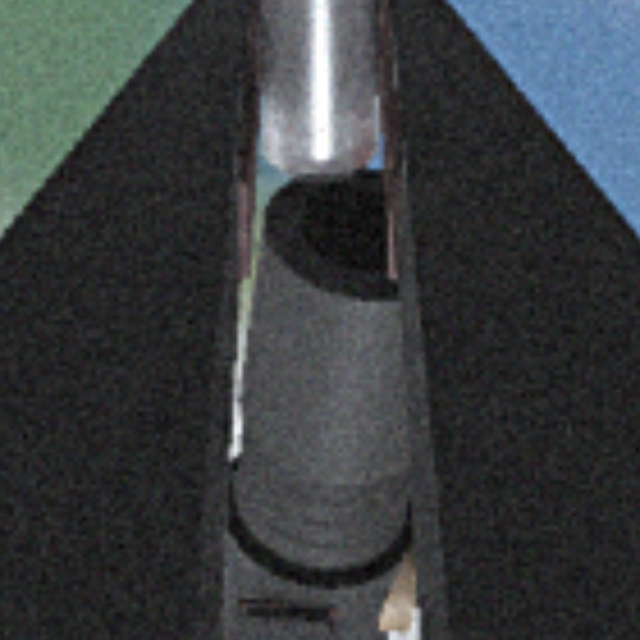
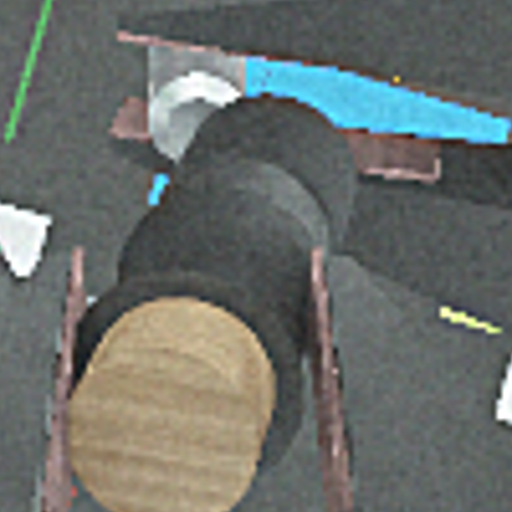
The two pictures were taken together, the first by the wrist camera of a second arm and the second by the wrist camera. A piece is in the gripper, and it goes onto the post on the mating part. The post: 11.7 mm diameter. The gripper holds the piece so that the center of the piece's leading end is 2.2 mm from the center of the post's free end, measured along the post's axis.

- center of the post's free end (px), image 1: [320, 165]
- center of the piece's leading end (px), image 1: [364, 228]
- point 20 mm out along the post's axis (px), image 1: [322, 344]
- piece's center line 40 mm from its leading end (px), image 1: [314, 535]
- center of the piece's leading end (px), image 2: [270, 175]
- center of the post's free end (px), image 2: [198, 128]
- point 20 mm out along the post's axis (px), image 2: [198, 209]
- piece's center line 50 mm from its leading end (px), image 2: [197, 350]
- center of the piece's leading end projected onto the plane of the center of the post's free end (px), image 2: [269, 166]
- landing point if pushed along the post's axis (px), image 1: [364, 206]

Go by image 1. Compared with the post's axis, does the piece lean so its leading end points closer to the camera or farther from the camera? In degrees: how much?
closer, 10°

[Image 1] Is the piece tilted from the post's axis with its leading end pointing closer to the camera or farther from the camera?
closer

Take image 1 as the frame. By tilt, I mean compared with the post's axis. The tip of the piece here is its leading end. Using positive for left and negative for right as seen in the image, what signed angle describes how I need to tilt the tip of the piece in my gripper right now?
7°

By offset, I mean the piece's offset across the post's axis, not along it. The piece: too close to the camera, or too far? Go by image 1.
Too close

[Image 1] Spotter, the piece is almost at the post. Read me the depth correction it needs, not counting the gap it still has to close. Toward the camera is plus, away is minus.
-8.5 mm
